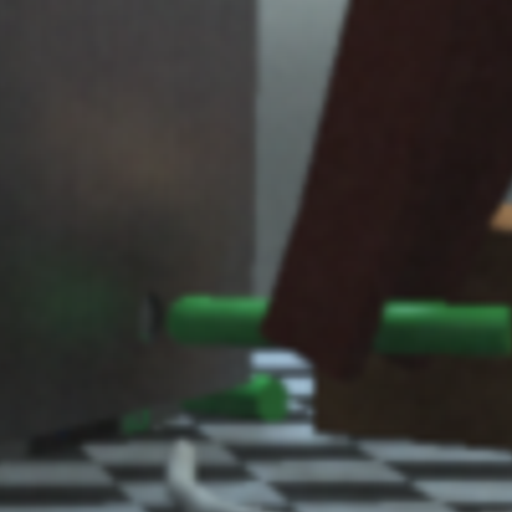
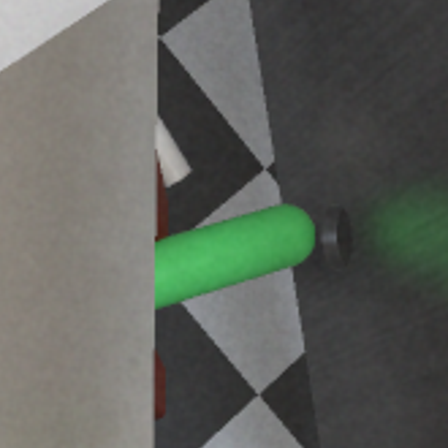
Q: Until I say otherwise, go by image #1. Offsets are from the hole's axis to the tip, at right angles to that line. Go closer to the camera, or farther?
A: Farther.
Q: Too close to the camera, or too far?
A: Too close.
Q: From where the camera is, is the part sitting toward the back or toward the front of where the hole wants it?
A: front
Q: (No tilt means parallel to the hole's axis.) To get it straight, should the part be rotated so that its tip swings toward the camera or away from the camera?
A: Away from the camera
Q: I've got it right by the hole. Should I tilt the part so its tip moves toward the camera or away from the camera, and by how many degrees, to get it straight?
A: Tip away from the camera, 12°
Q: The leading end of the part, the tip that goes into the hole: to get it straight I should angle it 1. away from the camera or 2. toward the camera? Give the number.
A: 1
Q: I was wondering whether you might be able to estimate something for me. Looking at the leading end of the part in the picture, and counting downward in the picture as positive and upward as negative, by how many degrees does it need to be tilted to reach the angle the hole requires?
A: -2°
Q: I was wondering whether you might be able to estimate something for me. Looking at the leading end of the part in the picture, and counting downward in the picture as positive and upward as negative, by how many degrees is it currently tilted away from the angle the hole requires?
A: +2°
